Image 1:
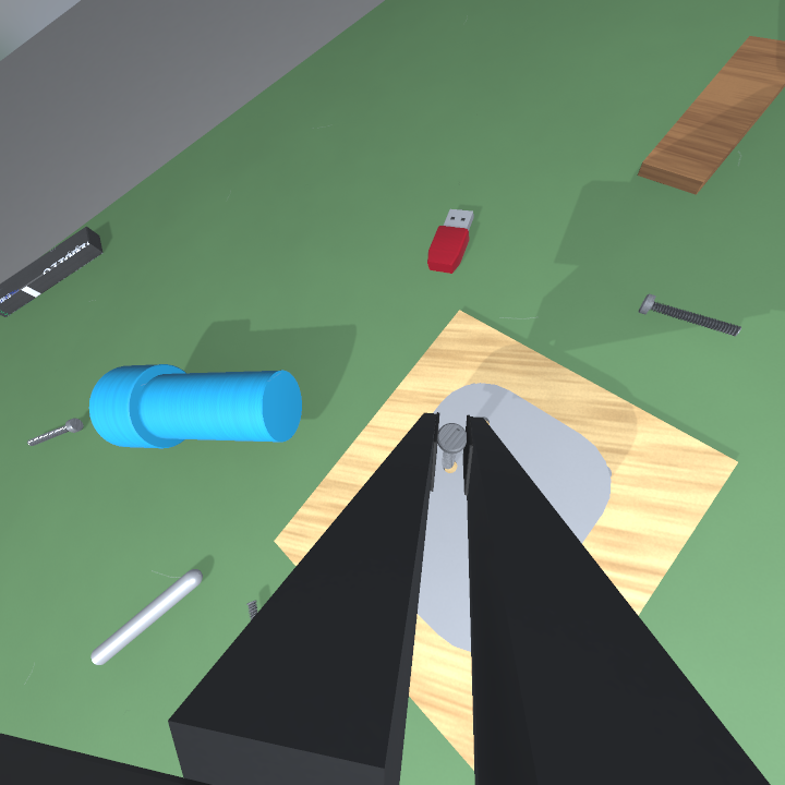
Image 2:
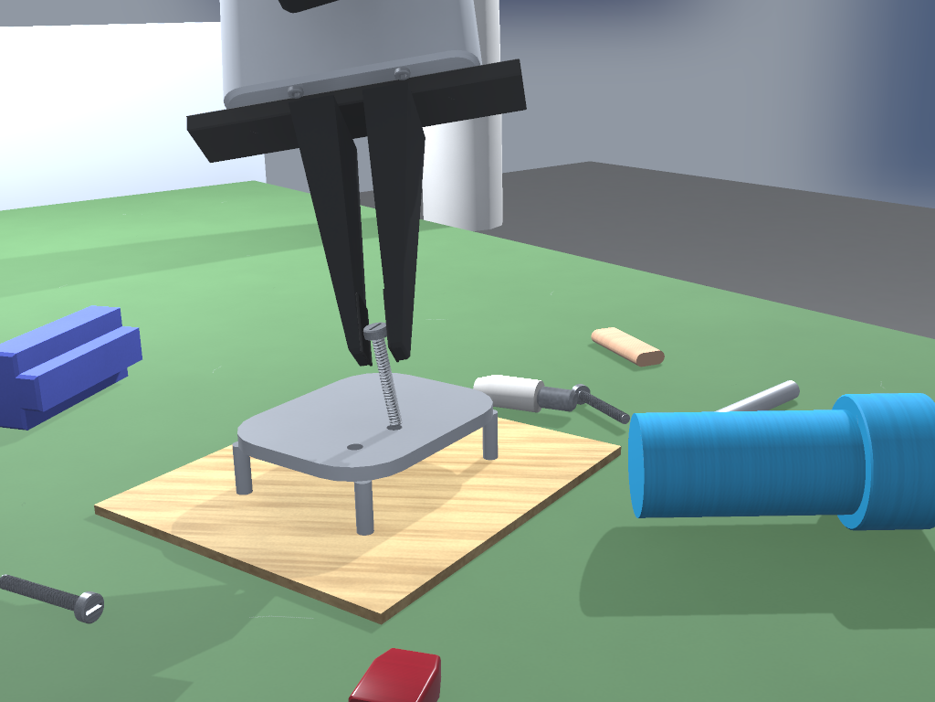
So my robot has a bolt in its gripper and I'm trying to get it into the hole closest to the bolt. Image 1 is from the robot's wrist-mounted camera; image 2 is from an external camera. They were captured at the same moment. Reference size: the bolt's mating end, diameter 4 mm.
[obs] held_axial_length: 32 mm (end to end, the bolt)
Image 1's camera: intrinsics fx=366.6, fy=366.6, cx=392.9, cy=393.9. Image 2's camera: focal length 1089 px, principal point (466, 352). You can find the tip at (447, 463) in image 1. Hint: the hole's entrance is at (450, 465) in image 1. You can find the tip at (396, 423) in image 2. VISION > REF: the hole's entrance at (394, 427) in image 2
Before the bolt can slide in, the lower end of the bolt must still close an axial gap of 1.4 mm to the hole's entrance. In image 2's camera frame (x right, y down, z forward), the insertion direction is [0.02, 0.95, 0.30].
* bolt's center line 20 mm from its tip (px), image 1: (450, 448)
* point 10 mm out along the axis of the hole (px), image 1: (446, 461)
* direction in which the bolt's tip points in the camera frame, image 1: [0.10, 0.39, 0.92]
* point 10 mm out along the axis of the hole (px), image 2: (393, 396)
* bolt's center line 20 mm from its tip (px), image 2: (383, 363)
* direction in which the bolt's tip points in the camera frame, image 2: [0.17, 0.92, 0.36]
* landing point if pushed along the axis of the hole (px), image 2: (396, 428)
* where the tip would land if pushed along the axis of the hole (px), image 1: (448, 464)

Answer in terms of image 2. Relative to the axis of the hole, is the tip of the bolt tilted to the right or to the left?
right

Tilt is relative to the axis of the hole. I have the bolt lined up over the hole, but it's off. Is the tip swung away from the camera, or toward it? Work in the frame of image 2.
Away from the camera.

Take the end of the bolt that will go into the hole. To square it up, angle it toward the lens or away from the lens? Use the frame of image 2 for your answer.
Toward the lens

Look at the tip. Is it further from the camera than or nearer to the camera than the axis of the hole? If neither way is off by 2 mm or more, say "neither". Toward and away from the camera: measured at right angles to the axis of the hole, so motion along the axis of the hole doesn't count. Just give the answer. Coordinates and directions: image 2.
neither

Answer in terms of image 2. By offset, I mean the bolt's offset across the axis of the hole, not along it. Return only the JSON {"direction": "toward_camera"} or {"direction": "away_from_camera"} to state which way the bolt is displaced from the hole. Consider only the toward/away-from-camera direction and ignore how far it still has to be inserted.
{"direction": "toward_camera"}

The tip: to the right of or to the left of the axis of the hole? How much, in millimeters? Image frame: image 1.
left, 0.5 mm
